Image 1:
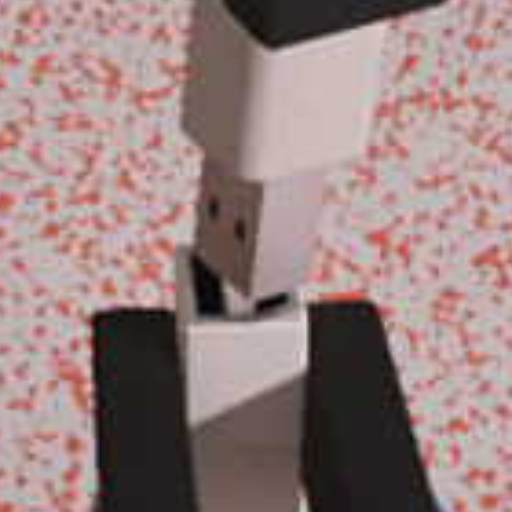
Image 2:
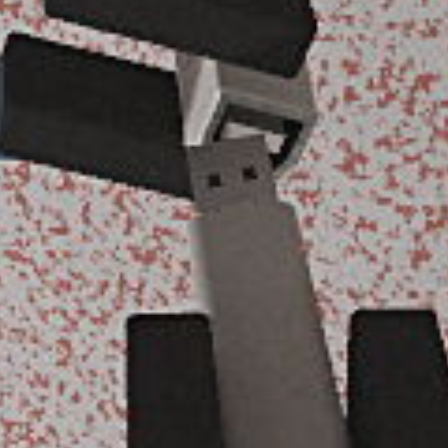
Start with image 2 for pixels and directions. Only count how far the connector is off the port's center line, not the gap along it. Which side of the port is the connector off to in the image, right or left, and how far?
Left, 2.8 mm

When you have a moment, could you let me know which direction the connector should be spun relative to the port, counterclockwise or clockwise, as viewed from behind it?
Clockwise

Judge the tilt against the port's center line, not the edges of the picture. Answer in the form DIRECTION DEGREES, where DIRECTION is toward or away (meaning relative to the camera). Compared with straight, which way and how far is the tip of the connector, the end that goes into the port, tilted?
toward 7

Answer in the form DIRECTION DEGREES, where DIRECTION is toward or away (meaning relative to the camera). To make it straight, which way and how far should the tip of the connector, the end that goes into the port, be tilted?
away 7

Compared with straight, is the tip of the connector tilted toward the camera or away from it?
The tip is tilted 7° toward the camera.
